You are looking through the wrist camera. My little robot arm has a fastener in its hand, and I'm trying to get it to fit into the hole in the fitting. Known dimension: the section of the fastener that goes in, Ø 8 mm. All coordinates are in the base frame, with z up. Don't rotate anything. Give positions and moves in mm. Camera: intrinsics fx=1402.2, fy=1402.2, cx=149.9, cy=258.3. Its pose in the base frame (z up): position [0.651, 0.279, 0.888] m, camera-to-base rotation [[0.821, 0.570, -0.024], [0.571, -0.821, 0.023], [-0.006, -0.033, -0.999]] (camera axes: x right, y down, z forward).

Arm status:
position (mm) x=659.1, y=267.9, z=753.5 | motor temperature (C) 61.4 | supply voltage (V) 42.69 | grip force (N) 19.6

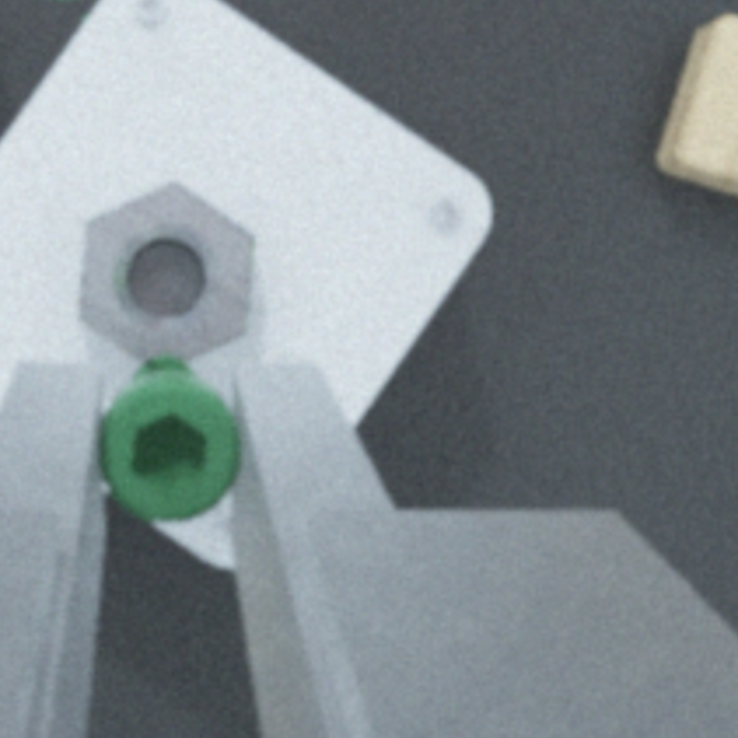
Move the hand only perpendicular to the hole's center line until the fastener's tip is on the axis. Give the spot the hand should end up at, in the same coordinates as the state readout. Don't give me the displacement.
x=652.0, y=278.5, z=753.5
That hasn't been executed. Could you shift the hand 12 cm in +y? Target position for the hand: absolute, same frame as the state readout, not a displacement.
x=659.1, y=387.9, z=753.5
